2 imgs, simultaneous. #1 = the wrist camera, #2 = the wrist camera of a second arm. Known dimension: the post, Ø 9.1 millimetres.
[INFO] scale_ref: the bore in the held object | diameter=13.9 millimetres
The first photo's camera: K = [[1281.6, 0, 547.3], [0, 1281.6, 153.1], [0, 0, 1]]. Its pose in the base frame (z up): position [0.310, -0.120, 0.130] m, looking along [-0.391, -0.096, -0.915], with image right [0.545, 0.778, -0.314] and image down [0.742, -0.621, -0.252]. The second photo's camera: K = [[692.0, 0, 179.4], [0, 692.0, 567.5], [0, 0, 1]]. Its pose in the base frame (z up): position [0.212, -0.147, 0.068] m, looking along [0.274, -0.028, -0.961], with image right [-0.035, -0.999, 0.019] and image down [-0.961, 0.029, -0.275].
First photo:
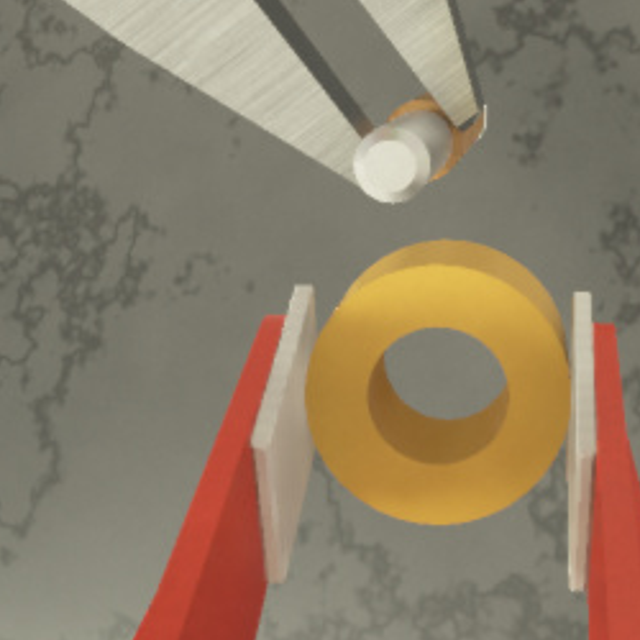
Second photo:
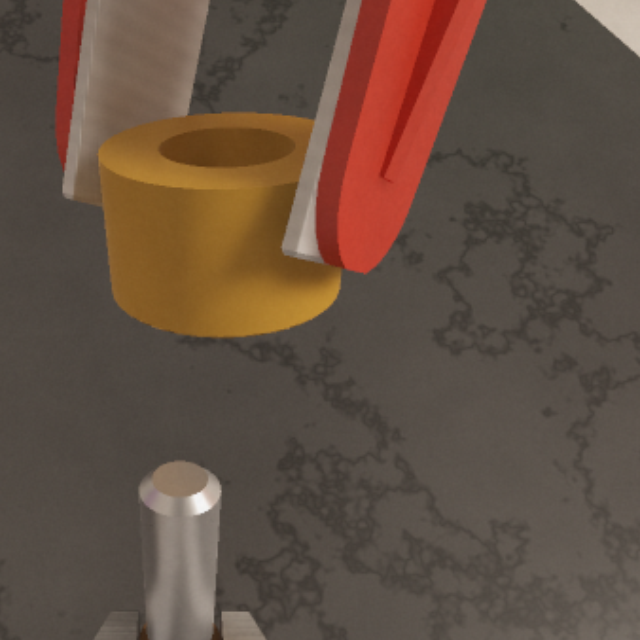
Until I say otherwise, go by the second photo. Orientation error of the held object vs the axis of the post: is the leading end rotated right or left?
Right
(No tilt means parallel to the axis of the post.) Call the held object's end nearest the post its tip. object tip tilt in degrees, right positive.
2
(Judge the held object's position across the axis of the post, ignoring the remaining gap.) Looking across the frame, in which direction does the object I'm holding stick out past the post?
To the right.
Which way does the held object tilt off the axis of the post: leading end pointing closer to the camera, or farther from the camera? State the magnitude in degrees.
Closer, 1°
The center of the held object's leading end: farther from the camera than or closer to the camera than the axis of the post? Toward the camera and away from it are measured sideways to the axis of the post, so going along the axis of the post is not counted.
Farther
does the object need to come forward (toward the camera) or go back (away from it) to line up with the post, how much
forward, 20.6 mm
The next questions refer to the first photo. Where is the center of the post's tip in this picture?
(390, 166)
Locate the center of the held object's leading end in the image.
(448, 357)
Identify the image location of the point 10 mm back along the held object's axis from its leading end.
(441, 384)
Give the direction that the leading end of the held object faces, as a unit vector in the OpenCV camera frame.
[-0.01, -0.11, 0.99]
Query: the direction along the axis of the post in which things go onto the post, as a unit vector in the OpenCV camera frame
[0.03, -0.11, 0.99]
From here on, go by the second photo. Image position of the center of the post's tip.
(180, 478)
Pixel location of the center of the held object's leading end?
(224, 284)
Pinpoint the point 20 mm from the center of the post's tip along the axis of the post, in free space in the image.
(180, 302)
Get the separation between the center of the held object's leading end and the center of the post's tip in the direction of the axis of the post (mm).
12.2 mm
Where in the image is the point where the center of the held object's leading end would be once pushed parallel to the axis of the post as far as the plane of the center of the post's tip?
(220, 377)
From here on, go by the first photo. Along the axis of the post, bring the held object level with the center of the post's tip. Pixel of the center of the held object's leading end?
(459, 329)
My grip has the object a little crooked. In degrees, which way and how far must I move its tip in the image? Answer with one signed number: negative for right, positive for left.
-2°
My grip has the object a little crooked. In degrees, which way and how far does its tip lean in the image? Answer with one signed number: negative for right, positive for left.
2°
